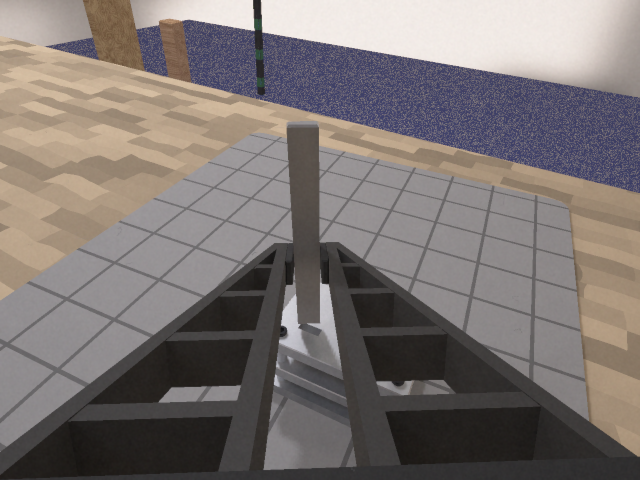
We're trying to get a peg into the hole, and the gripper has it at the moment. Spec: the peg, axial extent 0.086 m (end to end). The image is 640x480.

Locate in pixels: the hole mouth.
[309, 329]

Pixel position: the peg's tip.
[309, 321]

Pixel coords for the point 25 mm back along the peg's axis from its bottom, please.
[307, 277]

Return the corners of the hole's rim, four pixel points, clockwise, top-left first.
[302, 321], [322, 329], [318, 336], [297, 328]

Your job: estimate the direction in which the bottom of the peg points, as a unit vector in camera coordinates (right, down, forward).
[0.00, 0.78, 0.62]

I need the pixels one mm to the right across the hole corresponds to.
2.4

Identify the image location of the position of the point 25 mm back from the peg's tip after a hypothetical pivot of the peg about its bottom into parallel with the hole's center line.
[310, 277]

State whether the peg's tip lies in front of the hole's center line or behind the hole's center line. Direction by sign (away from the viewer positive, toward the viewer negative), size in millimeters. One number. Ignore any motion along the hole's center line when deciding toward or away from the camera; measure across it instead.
+2

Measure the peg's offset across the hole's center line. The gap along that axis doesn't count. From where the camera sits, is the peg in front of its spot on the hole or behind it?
behind

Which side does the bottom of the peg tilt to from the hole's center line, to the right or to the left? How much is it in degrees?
3° right

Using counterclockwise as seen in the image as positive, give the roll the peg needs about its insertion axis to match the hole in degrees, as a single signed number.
-27

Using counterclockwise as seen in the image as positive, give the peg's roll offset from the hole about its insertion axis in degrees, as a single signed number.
27

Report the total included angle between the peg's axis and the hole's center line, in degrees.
3
